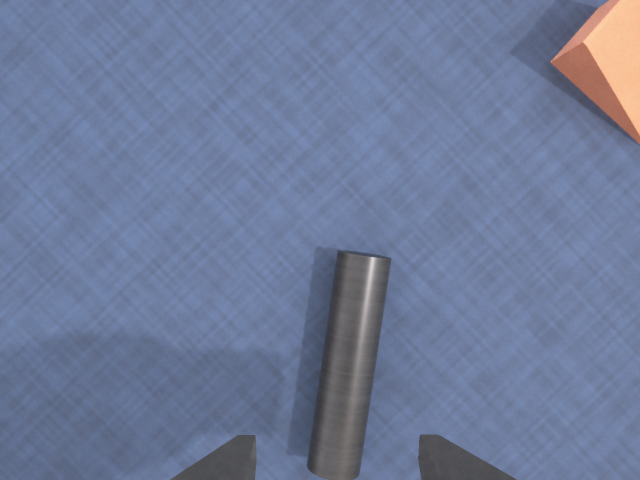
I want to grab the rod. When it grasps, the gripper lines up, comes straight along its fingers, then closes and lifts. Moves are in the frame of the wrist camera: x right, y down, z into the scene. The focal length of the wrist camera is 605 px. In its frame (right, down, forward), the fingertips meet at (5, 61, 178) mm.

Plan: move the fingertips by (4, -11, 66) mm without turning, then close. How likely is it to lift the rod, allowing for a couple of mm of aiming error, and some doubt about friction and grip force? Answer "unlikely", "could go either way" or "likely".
likely

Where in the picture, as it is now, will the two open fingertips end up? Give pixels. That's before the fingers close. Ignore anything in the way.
(284, 365) and (402, 364)

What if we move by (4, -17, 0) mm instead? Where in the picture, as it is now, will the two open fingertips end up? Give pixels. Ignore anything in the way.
(270, 388) and (433, 387)

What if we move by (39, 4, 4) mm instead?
(387, 454) and (545, 454)
